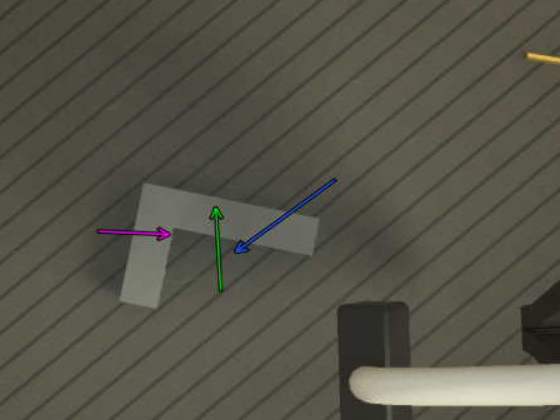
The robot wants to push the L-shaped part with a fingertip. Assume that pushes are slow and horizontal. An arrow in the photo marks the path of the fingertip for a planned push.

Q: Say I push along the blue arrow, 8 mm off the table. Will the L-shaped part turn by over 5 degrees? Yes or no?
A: Yes
